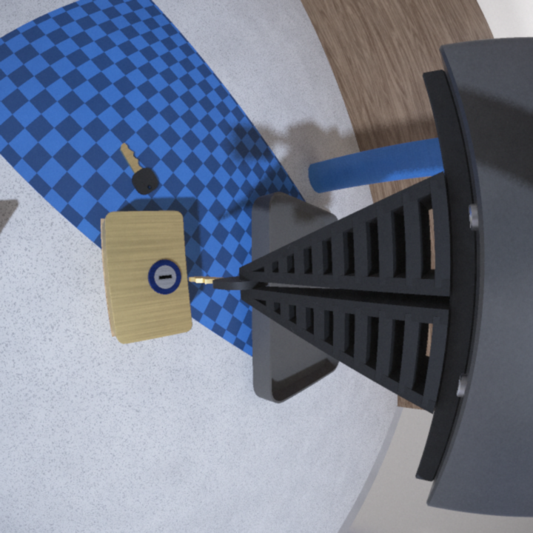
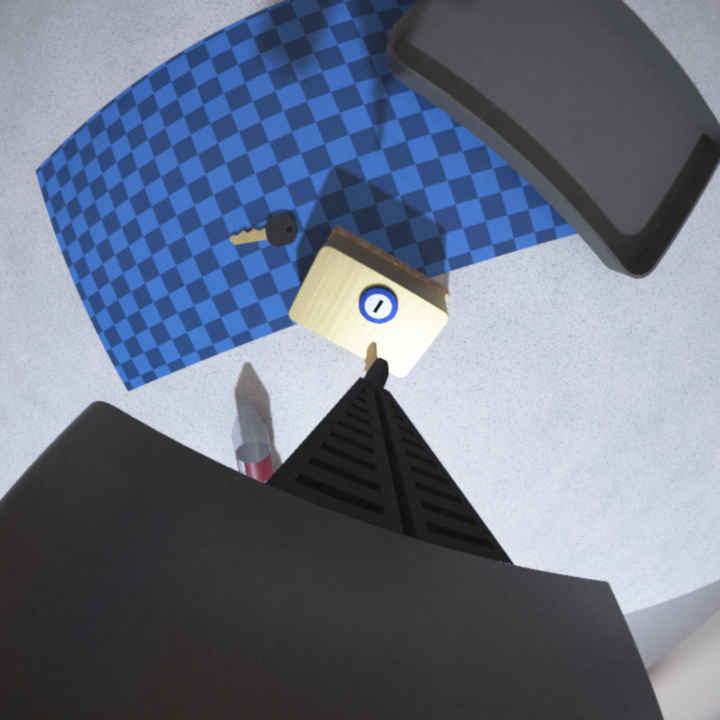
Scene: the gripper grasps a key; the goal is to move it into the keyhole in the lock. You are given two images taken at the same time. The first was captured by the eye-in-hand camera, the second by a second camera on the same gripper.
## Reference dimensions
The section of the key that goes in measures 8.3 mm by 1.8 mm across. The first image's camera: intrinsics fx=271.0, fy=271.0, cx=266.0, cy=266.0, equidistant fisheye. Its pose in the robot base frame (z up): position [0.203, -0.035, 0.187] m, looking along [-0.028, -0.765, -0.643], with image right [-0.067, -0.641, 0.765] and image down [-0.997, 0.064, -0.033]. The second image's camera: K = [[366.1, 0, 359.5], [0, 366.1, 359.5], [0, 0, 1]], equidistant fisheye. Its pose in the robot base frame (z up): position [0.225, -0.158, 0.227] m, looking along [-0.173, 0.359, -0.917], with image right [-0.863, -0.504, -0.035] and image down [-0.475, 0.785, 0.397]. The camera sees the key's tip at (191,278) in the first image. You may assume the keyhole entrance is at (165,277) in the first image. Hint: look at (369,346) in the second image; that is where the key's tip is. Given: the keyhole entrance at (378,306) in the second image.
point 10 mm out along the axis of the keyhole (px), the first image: (170,277)
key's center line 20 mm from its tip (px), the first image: (217,280)
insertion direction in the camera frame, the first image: [-0.62, 0.02, 0.78]
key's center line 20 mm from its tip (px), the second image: (370,367)
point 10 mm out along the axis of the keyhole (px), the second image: (376,314)
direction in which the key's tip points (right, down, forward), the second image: [0.01, -0.43, 0.90]
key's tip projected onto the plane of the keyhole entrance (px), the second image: (378,306)
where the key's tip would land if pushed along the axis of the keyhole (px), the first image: (165,277)

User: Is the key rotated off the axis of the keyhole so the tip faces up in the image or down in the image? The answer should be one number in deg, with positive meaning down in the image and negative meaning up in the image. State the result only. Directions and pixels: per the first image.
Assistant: 0

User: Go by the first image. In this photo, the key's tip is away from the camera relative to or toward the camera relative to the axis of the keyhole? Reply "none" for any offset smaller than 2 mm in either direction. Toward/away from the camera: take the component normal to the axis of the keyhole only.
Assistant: none

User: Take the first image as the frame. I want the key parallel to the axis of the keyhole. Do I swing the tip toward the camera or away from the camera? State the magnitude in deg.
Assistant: 11° away

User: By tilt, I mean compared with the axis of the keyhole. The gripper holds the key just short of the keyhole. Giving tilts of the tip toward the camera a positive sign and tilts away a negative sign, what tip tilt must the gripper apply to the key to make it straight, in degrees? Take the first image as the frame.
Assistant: -11°

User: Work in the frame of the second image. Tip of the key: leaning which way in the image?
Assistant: Left
